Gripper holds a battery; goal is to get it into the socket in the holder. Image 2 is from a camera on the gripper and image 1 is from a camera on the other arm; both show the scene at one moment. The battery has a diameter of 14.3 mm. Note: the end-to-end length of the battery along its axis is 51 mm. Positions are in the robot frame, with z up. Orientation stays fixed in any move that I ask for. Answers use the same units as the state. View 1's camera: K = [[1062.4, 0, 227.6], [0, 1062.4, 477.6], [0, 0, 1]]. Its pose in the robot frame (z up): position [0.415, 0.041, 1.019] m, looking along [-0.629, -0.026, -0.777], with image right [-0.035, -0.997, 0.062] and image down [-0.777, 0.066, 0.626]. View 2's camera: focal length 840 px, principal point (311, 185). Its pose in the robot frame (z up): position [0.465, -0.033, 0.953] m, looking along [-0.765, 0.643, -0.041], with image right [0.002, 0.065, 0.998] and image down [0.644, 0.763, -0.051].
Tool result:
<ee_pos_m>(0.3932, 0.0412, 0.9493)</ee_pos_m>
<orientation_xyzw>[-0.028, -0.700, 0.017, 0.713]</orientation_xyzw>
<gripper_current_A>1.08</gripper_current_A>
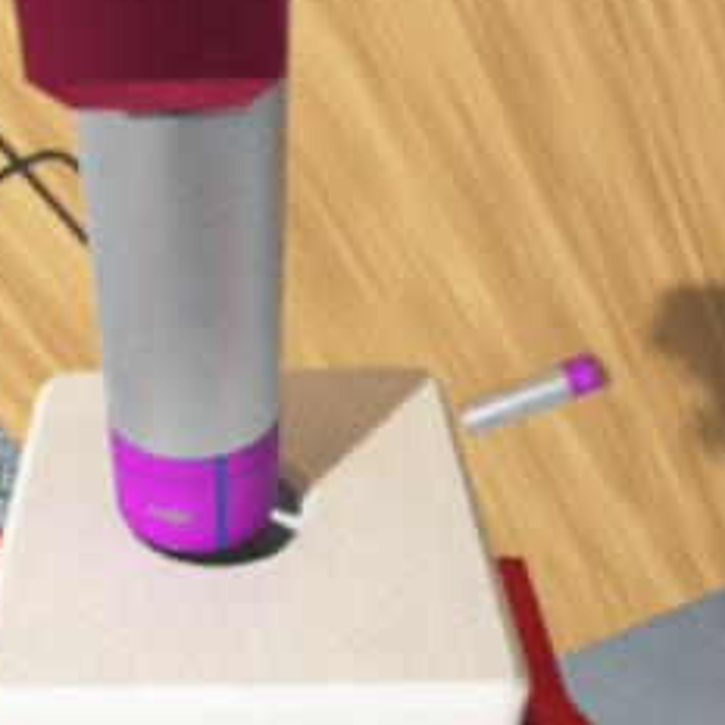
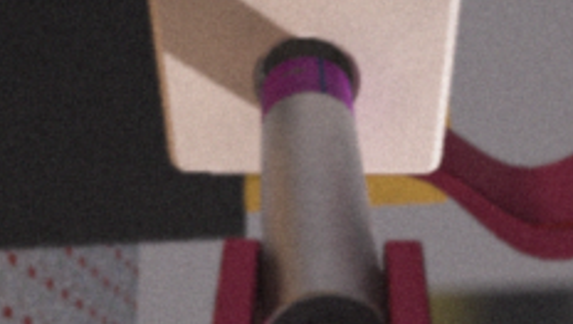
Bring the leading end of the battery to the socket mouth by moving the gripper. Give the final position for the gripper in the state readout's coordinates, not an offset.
(0.3926, 0.0392, 0.9495)

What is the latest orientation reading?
[-0.028, -0.700, 0.017, 0.713]
